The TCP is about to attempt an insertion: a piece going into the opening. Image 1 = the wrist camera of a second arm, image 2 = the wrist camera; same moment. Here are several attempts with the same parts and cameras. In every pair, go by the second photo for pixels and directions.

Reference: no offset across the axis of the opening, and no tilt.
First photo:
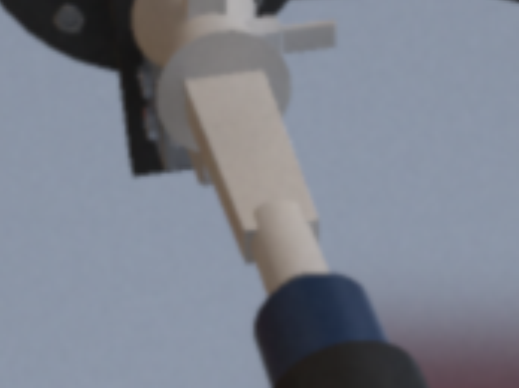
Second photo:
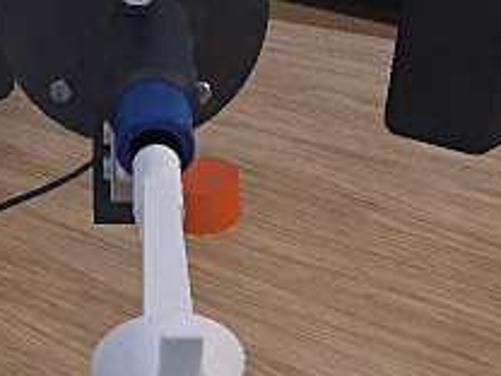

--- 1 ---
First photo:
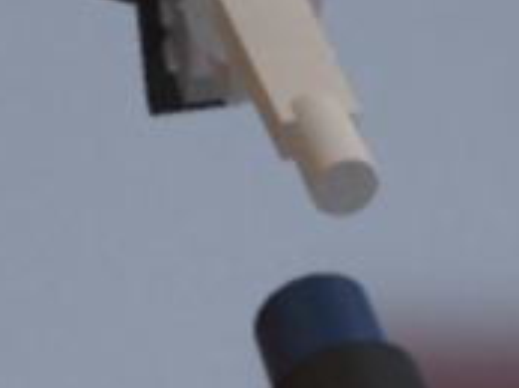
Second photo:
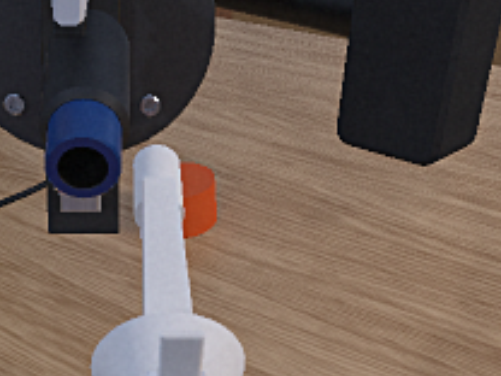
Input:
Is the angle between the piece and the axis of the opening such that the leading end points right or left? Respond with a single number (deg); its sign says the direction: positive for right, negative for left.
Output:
0

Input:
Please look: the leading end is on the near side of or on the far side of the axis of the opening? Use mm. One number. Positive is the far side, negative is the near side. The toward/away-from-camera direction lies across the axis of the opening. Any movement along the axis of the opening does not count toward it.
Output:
-4.6

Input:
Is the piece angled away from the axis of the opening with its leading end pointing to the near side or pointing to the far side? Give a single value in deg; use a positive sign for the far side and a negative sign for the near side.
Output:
0

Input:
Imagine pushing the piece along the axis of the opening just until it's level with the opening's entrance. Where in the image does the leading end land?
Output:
(155, 143)
